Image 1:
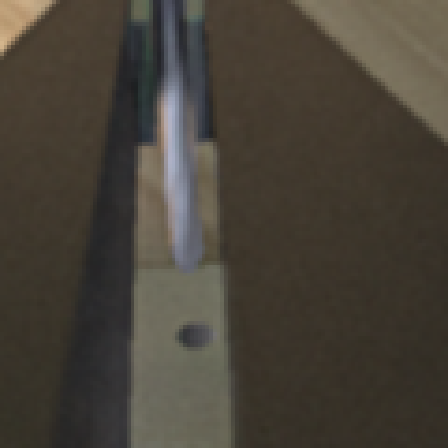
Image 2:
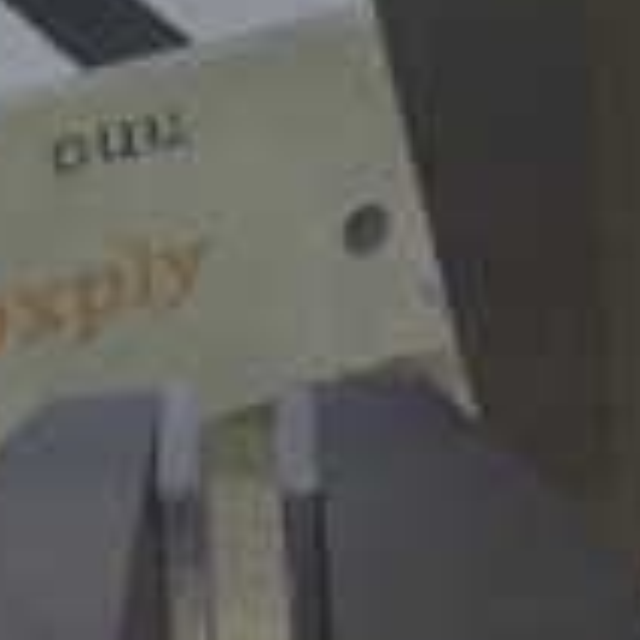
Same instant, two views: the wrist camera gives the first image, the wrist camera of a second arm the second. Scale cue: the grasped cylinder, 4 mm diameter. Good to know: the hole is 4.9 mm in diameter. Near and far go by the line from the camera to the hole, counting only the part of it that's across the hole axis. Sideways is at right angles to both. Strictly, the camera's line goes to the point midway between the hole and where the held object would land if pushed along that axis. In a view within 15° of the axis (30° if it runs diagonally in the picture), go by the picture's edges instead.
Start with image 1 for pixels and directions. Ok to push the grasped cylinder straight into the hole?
Yes. It's lined up and straight, so slide it straight in.
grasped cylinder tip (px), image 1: (187, 268)
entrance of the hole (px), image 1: (195, 335)
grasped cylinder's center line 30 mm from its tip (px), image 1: (172, 46)
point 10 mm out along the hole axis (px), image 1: (190, 265)
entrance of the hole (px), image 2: (366, 229)
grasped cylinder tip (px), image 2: (433, 277)
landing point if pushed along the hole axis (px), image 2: (369, 226)
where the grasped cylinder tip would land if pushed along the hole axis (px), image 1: (192, 336)
